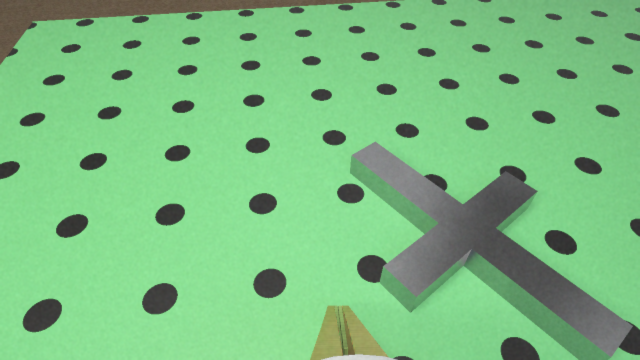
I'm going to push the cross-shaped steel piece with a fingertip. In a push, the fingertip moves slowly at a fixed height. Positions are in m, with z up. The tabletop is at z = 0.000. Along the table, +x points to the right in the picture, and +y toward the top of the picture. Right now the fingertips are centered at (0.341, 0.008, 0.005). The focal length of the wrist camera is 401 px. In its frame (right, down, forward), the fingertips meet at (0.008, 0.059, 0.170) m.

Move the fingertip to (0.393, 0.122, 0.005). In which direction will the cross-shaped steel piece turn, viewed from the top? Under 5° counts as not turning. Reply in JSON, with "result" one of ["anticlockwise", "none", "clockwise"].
{"result": "clockwise"}
